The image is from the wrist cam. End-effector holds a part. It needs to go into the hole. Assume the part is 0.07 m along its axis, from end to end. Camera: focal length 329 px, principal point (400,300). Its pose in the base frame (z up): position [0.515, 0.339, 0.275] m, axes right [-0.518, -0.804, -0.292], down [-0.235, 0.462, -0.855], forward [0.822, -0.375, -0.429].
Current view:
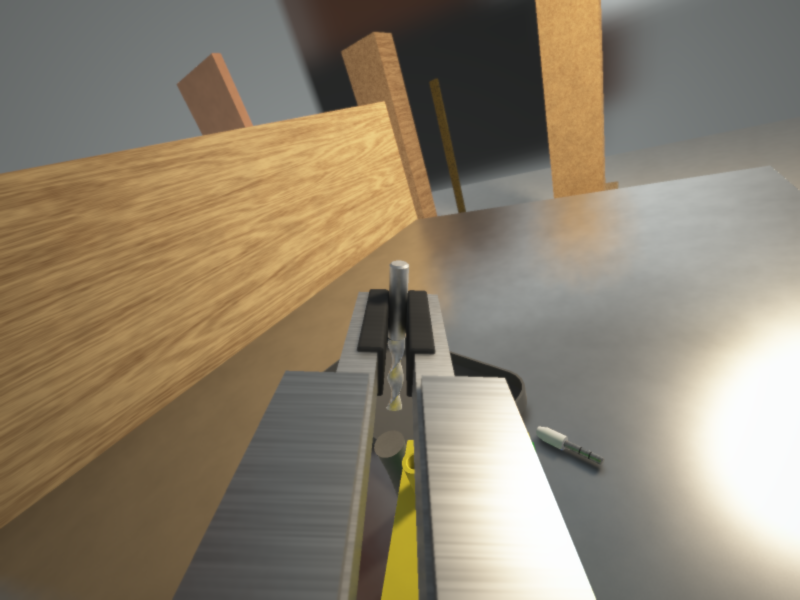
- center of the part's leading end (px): (394,408)
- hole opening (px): (415,460)
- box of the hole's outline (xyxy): [406, 453, 423, 468]
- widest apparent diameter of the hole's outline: 17 px
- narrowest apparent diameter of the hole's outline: 14 px
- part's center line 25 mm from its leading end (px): (395,364)
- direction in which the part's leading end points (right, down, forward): [-0.03, 0.89, 0.45]
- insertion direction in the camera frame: [0.29, 0.85, 0.43]
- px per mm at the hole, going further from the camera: 1.7
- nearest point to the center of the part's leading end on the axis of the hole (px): (394,411)
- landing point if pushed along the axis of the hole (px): (414,457)
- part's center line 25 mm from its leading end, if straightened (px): (376,365)
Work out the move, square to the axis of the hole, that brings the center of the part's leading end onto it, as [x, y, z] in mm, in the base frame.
[-1.5, 1.0, 0.0]
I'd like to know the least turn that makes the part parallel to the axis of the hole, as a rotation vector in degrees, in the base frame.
[-16, 11, 0]
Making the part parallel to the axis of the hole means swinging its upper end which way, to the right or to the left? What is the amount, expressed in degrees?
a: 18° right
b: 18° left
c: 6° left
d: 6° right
b
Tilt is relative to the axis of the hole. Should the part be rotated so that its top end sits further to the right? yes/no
no
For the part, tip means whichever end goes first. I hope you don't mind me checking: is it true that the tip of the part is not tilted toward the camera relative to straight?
Yes
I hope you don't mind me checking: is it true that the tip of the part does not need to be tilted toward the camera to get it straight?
No
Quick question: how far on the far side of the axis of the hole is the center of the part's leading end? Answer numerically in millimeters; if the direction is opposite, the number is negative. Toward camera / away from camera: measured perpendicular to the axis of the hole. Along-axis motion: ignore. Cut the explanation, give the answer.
2
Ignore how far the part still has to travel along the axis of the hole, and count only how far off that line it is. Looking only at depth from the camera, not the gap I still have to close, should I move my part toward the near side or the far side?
Toward the near side.
